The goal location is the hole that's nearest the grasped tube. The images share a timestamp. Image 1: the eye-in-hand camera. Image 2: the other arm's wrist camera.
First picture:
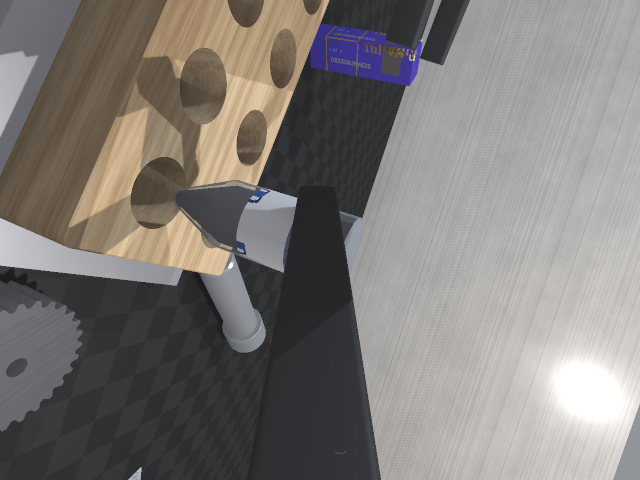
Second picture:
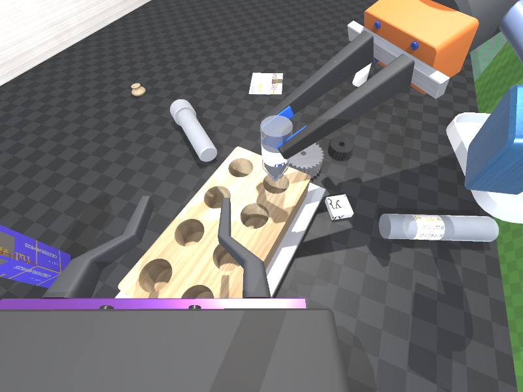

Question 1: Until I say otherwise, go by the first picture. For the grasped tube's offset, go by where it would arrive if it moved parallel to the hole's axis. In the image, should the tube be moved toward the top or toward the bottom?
Bottom
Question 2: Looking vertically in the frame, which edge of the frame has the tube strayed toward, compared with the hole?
The top edge
